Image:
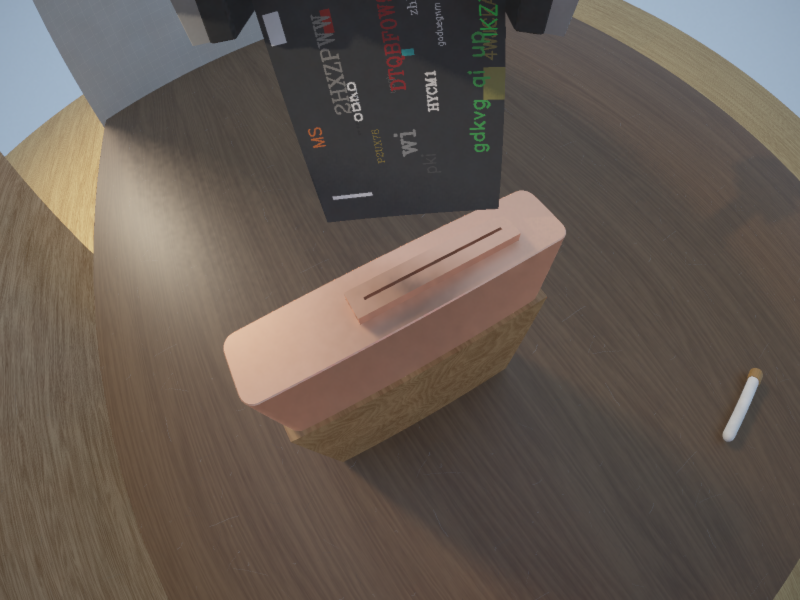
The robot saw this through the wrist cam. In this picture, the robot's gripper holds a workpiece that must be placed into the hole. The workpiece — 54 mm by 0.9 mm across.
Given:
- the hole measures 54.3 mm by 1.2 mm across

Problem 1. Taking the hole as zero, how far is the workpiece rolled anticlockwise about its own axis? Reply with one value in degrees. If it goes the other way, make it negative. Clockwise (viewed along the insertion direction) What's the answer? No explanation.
-30
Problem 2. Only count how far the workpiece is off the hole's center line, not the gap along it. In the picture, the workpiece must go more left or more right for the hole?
More right
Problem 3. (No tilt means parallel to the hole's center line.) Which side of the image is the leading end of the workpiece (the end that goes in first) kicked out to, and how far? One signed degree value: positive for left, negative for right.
-4°
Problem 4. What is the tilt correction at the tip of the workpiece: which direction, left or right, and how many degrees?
Left, 4°
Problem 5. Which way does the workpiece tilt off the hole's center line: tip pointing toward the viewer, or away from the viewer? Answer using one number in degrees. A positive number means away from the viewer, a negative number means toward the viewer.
-6
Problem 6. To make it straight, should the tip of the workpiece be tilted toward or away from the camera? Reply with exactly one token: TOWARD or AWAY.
AWAY
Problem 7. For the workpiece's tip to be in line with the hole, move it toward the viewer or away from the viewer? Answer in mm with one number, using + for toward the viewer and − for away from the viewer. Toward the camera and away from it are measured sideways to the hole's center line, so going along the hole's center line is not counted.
7.7
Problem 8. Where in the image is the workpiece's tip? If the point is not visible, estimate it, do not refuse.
(411, 214)
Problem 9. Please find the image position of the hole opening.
(437, 261)
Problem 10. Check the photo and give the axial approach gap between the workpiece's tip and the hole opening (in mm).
14.8
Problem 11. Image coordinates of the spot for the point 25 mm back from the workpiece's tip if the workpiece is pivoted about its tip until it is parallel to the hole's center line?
(407, 152)
